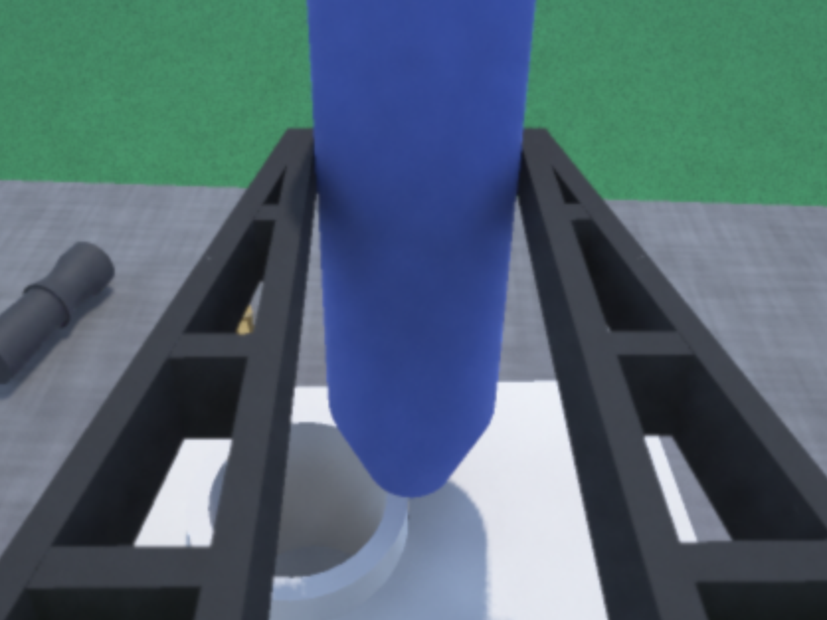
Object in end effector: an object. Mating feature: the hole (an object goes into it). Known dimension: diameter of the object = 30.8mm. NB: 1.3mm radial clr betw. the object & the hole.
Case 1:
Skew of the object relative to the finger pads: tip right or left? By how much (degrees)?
0°
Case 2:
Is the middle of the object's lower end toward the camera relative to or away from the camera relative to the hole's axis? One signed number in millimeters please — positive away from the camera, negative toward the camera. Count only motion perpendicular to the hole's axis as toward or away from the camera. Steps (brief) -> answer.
Tip at (410, 459), hole at (298, 492)
Gap along the axis ≈ 0.2 mm
Pushed straight in, it lands at (410, 460)
Its miss has a component of 26.8 px away from the camera
Scale that way ≈ 4.46 px/mm
Offset = 26.8 / 4.46 = 6.0 mm
So: 6.0
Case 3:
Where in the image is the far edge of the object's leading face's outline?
(406, 424)
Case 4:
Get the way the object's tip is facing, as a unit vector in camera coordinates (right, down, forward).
[-0.01, 0.85, 0.53]
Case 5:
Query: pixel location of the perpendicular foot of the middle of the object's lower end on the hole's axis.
(298, 492)
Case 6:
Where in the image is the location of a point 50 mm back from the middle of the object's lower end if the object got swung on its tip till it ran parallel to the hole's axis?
(414, 258)
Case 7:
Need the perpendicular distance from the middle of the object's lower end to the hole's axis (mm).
22.3 mm
